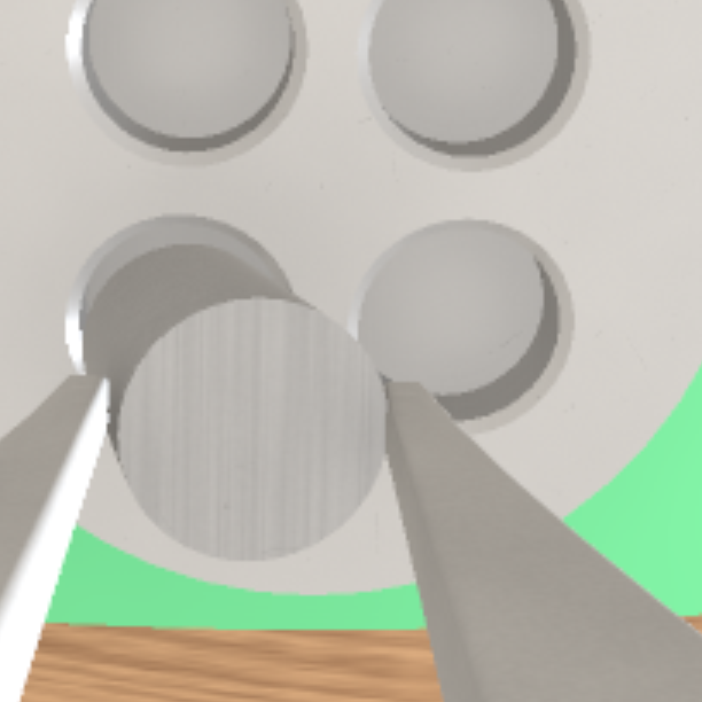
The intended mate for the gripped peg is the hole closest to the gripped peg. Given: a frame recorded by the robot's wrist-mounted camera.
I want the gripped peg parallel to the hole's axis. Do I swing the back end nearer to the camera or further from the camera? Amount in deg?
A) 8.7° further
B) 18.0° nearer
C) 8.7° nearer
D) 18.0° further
A
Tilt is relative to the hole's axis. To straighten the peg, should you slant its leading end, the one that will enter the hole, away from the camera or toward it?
toward
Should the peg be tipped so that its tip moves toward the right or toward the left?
Its tip should move toward the right.
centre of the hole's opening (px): (182, 327)
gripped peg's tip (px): (187, 347)
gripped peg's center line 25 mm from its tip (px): (214, 381)
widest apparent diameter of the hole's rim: 208 px
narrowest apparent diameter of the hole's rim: 195 px
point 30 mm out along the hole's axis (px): (175, 392)
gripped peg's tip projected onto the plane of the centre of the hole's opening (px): (189, 321)
